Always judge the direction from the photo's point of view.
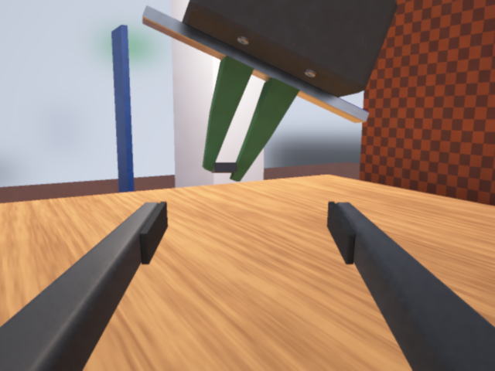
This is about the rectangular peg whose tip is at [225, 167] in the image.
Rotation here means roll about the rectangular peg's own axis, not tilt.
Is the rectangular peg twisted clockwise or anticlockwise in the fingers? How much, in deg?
Anticlockwise, 21.7°
